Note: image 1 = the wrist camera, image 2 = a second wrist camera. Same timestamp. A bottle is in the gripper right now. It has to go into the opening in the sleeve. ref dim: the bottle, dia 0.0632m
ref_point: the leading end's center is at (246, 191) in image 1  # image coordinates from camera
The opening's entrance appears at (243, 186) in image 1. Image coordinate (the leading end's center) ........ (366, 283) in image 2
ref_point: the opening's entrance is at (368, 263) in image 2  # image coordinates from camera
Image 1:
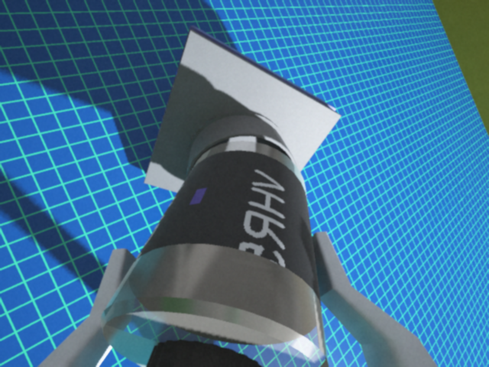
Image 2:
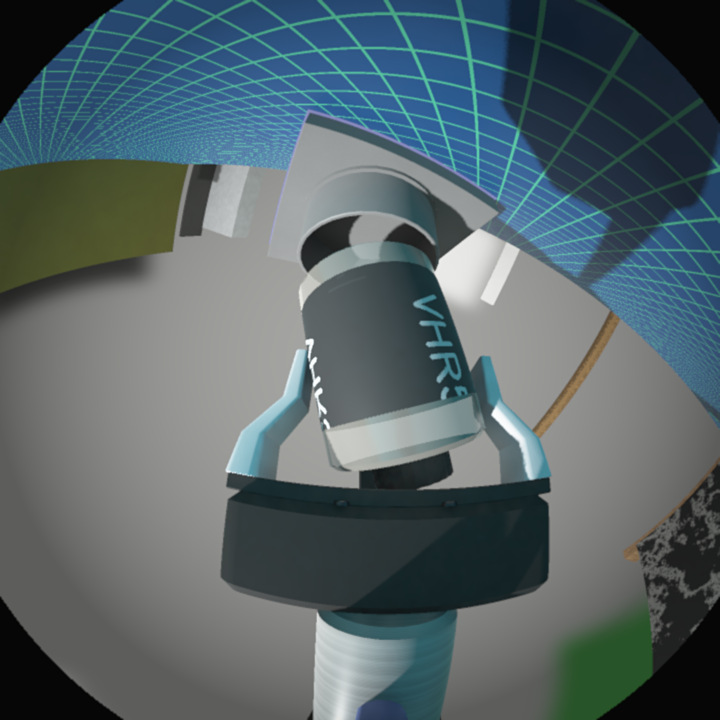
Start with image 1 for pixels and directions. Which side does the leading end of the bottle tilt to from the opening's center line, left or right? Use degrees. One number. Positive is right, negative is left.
15
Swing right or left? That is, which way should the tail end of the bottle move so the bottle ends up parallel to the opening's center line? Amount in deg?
right, 15°
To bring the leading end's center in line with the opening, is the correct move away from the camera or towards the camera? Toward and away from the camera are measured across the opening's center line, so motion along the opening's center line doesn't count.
away
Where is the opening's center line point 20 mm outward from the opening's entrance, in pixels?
(247, 209)
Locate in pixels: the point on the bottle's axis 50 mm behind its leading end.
(228, 273)
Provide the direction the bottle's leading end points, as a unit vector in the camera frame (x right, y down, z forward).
[0.14, -0.58, 0.80]
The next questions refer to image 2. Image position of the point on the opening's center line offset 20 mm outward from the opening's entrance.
(366, 299)
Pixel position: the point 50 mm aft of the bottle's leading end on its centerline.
(392, 386)
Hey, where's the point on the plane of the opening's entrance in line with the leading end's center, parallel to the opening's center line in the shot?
(366, 267)
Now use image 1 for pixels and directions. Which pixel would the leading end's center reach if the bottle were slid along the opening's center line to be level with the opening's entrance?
(244, 181)
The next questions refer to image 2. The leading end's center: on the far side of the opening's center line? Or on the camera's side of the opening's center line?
far side
